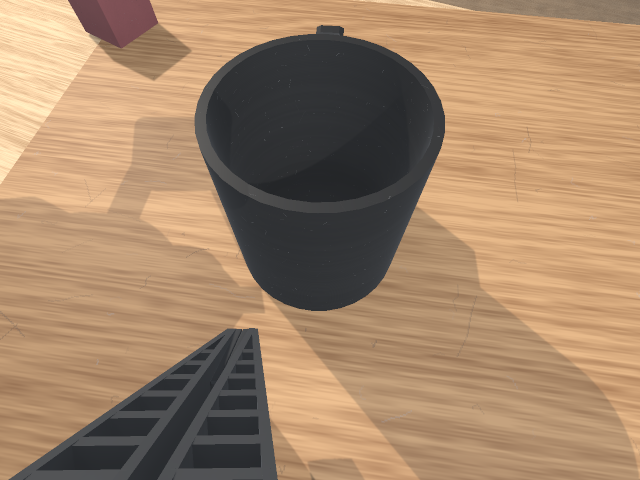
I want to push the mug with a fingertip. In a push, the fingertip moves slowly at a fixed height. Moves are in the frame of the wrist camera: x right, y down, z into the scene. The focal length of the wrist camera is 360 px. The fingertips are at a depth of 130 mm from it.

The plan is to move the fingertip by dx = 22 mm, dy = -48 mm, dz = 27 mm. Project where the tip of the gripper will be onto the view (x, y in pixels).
(306, 213)

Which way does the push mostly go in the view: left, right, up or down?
up

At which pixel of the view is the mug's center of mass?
(320, 187)

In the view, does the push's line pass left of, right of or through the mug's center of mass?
Through it

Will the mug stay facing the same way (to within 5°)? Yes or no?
Yes
